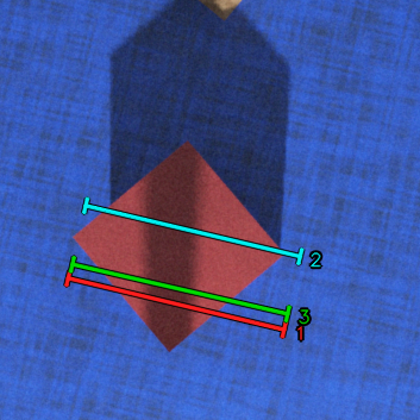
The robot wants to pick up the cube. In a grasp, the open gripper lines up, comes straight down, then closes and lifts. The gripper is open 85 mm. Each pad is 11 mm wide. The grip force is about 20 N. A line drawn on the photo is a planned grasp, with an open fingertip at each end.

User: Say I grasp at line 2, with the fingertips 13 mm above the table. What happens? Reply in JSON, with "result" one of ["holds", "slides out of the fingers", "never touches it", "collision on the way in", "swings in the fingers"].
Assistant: {"result": "holds"}
